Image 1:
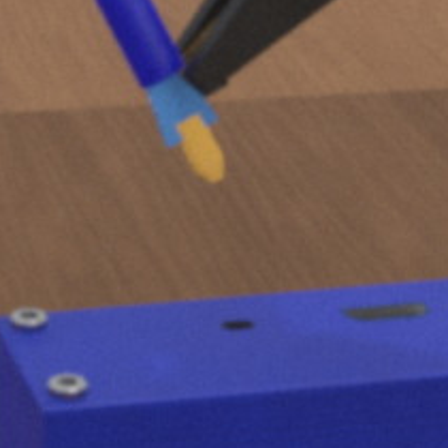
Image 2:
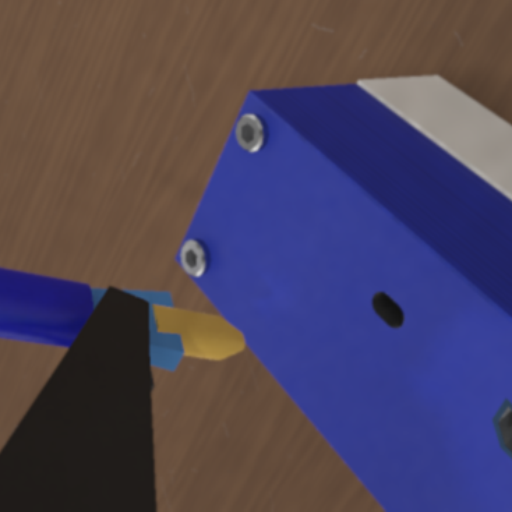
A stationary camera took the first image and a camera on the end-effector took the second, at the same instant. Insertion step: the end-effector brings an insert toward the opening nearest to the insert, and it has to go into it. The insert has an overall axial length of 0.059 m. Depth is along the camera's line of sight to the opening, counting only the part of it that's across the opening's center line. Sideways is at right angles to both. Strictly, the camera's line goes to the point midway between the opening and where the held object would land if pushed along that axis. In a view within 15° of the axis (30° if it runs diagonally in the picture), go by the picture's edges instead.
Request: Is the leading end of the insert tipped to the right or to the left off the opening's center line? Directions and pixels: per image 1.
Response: Right
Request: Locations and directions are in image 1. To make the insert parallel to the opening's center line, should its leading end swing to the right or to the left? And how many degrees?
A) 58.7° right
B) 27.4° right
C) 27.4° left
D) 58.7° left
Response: C
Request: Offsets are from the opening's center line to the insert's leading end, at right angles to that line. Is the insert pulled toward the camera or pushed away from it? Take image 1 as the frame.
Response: pulled
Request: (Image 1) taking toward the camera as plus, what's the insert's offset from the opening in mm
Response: +1.6 mm
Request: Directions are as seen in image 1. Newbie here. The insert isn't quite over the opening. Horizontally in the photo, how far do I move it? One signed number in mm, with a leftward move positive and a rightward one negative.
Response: -4.7 mm
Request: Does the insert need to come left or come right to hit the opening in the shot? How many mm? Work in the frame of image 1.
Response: Right, 4.7 mm
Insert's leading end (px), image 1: (216, 179)
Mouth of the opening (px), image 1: (238, 325)
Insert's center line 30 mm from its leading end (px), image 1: (141, 35)
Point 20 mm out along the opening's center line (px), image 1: (242, 221)
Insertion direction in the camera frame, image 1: [0.02, 0.93, 0.37]
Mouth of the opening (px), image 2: (387, 309)
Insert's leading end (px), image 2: (241, 341)
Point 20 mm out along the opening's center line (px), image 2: (307, 349)
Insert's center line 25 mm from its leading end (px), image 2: (56, 310)
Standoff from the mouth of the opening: 28.5 mm
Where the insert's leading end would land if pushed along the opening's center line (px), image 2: (364, 287)
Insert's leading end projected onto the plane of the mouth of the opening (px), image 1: (211, 327)
